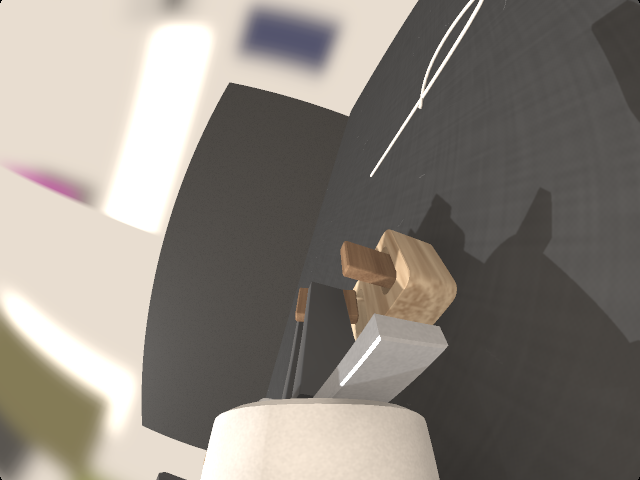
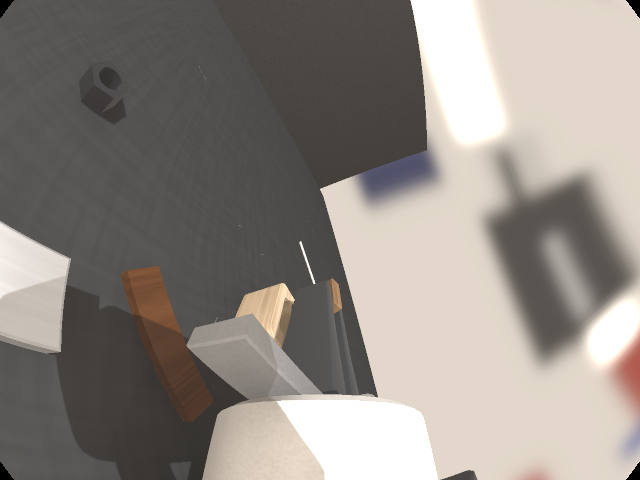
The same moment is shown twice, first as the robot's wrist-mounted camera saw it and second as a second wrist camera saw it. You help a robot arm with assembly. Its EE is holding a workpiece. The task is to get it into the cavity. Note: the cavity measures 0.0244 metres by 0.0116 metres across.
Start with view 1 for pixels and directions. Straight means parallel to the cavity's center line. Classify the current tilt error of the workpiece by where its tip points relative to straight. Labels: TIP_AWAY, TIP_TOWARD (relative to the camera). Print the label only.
TIP_TOWARD

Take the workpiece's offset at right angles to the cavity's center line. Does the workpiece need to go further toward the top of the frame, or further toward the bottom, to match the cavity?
Further toward the bottom

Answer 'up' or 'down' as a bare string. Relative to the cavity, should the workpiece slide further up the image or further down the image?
down

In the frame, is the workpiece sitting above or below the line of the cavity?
Above

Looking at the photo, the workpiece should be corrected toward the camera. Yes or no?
No

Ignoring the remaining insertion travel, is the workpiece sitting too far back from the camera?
No.

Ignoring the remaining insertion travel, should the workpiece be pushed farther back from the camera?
Yes.

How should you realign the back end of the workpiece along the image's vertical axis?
Tilt it up

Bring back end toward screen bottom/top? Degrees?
Toward screen top, 12°

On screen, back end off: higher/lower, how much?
Lower, 12°
